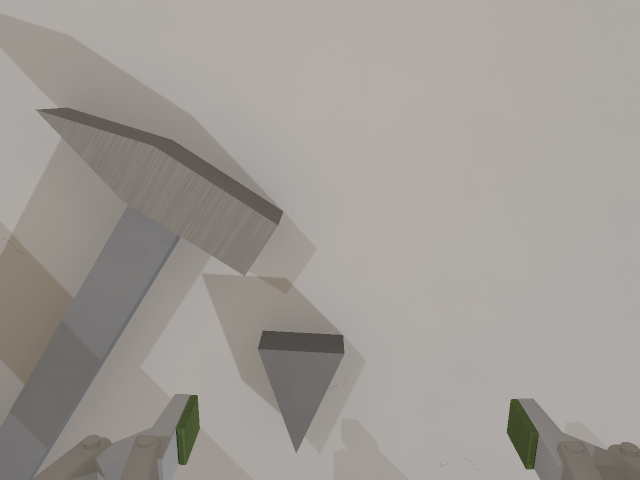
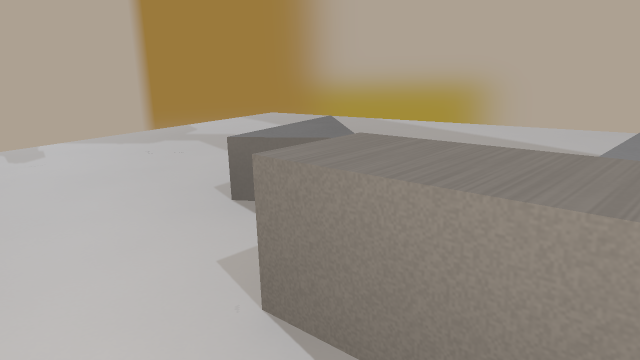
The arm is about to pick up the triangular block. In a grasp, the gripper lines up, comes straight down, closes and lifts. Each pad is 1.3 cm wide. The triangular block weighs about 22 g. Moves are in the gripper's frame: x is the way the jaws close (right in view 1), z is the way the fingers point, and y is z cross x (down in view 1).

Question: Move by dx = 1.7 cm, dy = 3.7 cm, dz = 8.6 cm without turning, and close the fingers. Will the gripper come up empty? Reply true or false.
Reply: true

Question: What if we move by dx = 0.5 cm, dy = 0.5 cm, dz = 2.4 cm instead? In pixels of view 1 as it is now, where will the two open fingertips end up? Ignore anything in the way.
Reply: (227, 386) and (498, 389)

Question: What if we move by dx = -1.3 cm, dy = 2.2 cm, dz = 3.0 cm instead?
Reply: (186, 414) and (443, 417)
